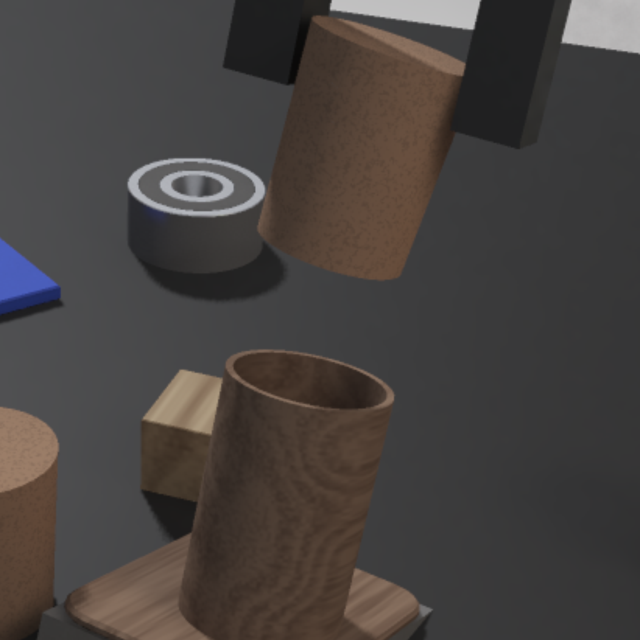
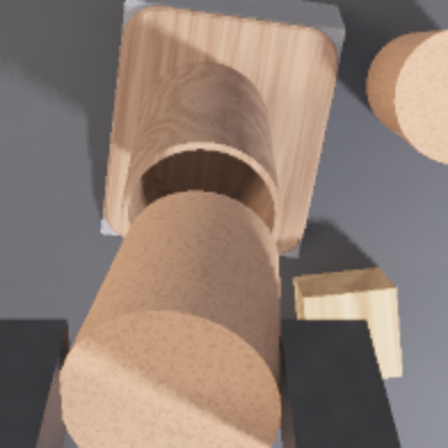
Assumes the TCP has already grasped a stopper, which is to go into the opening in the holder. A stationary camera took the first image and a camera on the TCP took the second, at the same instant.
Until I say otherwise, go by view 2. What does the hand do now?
Tilt the stopper's tail end 6° right, pivoting on its leading end. Move the stopper 5.5 mm away from the camera. Then guide it straight in.
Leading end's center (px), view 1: [329, 249]
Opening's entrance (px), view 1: [310, 379]
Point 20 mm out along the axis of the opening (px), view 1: [331, 286]
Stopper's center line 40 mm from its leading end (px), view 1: [393, 52]
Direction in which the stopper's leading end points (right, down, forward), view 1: [-0.32, 0.90, 0.29]
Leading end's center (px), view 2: [200, 261]
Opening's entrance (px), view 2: [201, 216]
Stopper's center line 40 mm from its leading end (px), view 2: [169, 400]
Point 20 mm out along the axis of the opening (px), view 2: [200, 264]
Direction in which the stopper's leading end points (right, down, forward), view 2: [0.10, -0.42, 0.90]
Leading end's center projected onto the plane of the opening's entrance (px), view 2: [201, 193]
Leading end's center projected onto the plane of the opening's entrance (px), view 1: [300, 385]
